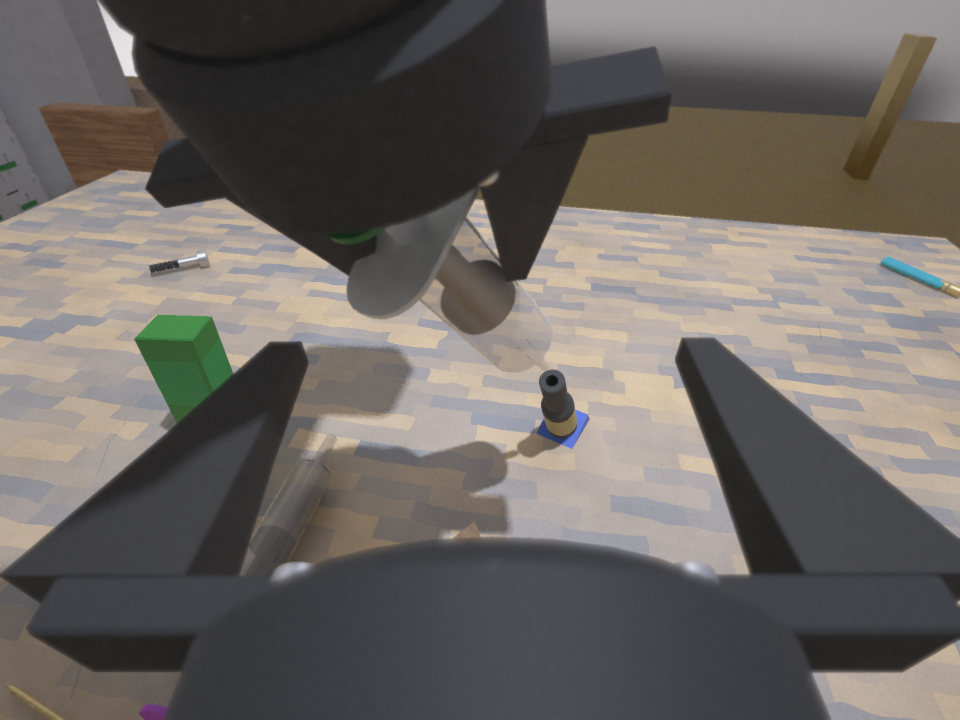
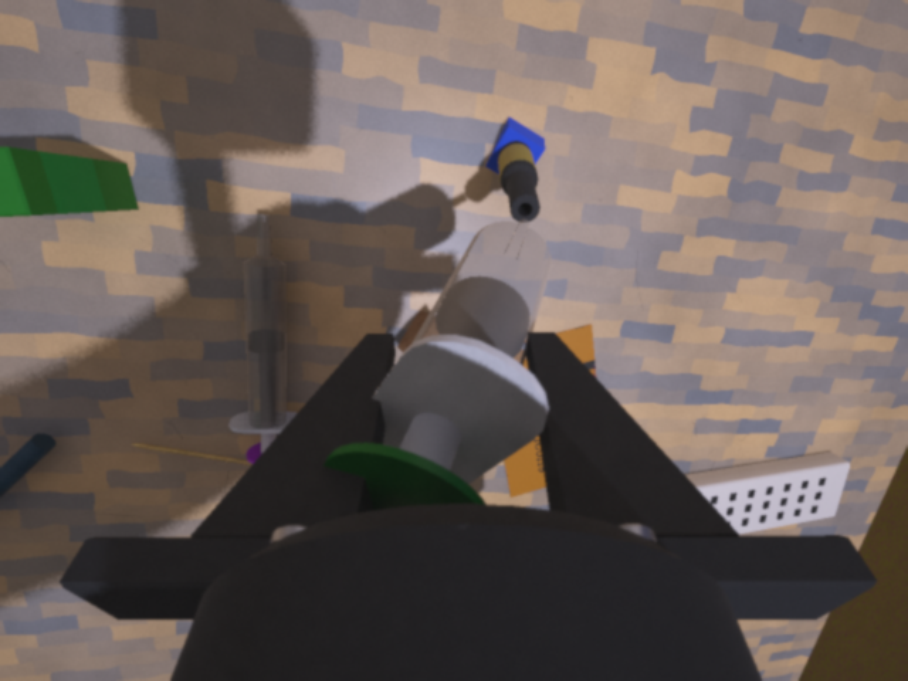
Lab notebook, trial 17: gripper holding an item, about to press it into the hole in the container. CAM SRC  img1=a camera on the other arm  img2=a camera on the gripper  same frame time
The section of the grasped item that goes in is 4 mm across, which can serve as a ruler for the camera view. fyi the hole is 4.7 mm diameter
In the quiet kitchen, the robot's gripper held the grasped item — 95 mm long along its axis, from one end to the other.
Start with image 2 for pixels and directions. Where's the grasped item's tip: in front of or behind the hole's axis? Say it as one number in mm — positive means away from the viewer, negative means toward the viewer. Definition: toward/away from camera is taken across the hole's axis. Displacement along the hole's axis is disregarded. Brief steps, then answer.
Image 2: leading end at [524, 224], hole at [525, 209]
Image 1: leading end at [544, 366], hole at [551, 380]
Let g be the gap along the axis, d the offset away from image 2's camera, and s the offset to the right in image 2
s ≈ -1.2 mm
In image 2 it looks 4.2 mm out along the axis: 0.44 g + 0.9 d + 0.01 s = 4.2
In image 1 it looks 5.3 mm out along the axis: 0.42 g - 0.9 d + 0.13 s = 5.3
Solving: g = 11.2 mm, d = -0.8 mm
Final answer: -0.8
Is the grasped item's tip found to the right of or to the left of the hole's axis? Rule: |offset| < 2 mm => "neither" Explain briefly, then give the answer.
Leading end at [524, 224], hole at [525, 209]
Gap along the axis ≈ 11.1 mm
Pushed straight in, it lands at [521, 208]
Its miss has a component of 3.7 px to the left
Scale that way ≈ 3.15 px/mm
Offset = 3.7 / 3.15 = 1.2 mm
Final answer: neither
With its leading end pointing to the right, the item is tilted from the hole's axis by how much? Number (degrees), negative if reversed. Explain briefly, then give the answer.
Leading end at [524, 224]
50 mm back along its center line: [481, 324]
If it were straight, that would be at [544, 331]
The difference has a component of 59.9 px to the left
At about 4.53 px/mm, that's 59.9 / 4.53 = 13.2 mm
Its back end leans asin(13.2 / 50) = 15° that way, so its leading end points to the right
Final answer: 15
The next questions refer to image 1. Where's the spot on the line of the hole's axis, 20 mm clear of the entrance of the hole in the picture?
[546, 356]
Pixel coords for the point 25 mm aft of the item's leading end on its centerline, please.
[514, 335]
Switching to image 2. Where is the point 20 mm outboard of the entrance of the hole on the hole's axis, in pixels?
[531, 240]
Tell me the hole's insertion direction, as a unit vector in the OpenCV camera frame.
[0.03, -0.67, 0.74]
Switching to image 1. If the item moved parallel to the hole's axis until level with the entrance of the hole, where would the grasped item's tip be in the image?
[548, 380]
